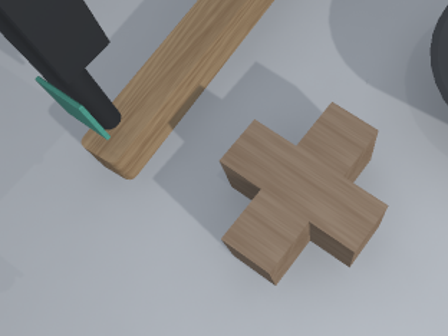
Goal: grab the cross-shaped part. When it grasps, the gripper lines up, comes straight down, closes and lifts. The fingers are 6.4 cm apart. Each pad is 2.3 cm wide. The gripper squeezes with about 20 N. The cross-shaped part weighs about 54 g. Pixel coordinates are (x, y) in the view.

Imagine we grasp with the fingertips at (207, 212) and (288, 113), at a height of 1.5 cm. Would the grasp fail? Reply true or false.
false
